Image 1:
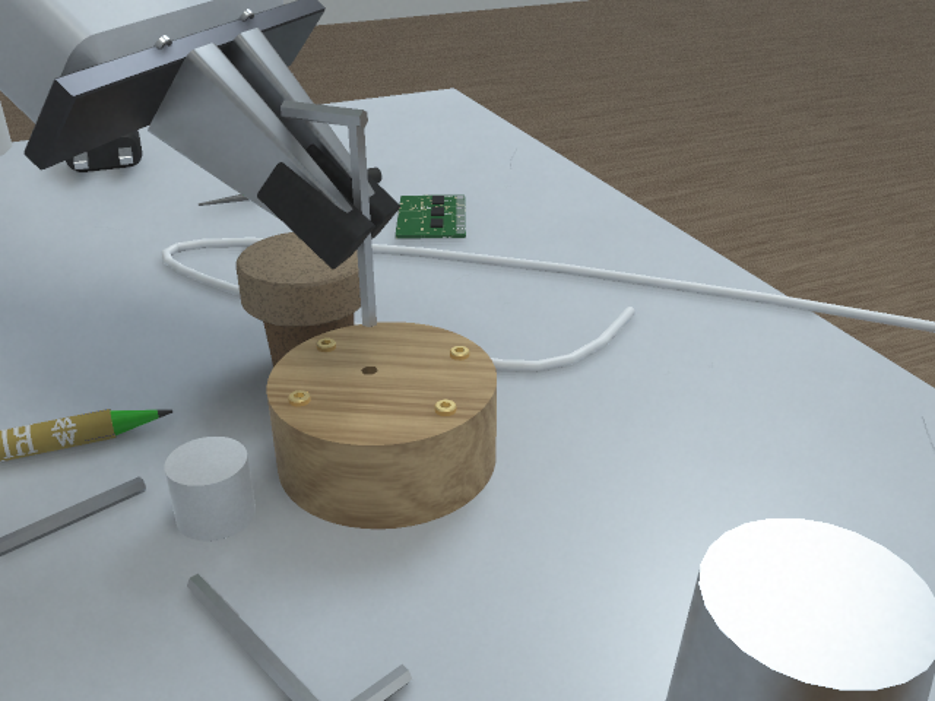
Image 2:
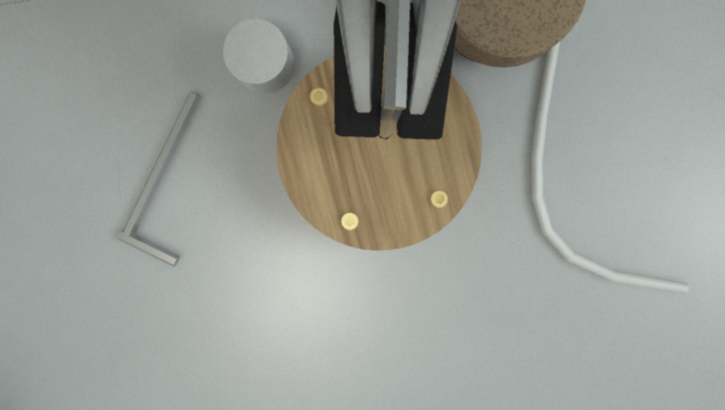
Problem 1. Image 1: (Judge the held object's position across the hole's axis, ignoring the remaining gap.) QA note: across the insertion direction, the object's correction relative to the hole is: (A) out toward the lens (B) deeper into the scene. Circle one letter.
B

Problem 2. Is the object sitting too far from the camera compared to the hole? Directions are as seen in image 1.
No

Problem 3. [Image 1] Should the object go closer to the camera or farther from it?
Farther

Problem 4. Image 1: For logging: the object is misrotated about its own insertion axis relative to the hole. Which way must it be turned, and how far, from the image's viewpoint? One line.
counterclockwise 16 degrees

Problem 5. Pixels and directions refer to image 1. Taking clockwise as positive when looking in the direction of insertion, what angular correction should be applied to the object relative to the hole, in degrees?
-16°

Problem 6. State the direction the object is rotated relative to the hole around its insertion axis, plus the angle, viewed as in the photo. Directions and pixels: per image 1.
clockwise, 16°

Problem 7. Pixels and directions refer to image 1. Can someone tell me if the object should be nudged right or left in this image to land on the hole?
It should be nudged left.
